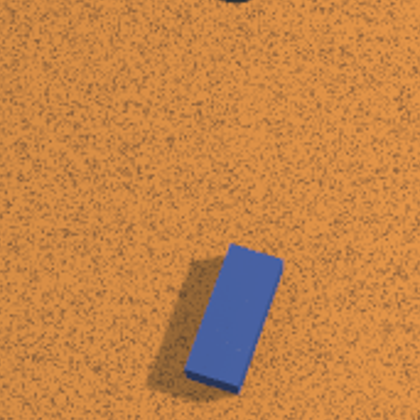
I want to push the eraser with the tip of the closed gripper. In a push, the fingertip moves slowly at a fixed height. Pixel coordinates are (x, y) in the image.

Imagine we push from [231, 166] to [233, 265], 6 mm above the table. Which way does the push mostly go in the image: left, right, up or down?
down

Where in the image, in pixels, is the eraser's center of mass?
[234, 319]

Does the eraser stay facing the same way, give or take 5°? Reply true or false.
true
